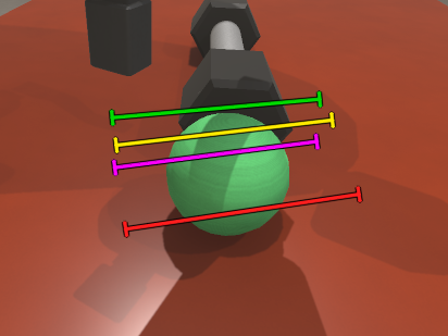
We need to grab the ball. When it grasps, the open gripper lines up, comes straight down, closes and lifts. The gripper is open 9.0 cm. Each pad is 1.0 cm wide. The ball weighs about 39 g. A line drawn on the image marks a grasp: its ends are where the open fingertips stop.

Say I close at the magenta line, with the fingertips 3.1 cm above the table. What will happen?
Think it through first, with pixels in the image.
Open fingertips: [114, 167] and [316, 141]
Way in: clear.
The fingers overlap it by 1.9 cm from their tips.
Width at the pads: 4.7 cm
Once gripped, the pads press on it about 15° from head-on.
Weight: about 39 g
Center of mass: [226, 173], 0.6 cm horizontally from the middle of where it's gripped
The pads can hold that.
Answer: It's held firmly, and lifts cleanly.
